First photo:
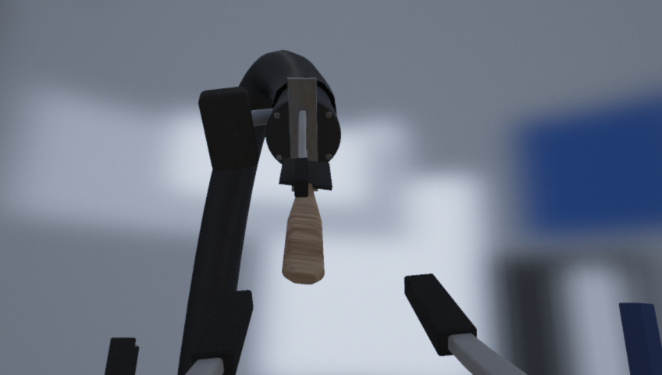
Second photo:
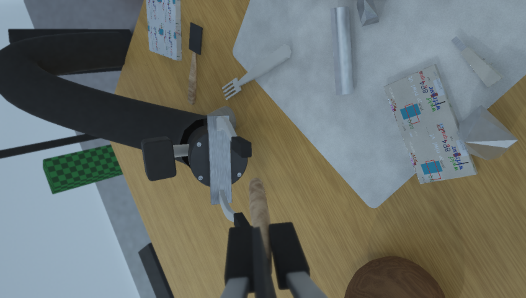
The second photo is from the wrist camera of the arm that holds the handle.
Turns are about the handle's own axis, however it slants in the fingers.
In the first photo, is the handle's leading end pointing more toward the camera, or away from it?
Toward
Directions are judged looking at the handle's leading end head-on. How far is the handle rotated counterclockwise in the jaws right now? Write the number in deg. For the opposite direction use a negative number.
-9
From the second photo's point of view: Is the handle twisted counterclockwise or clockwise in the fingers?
Counterclockwise
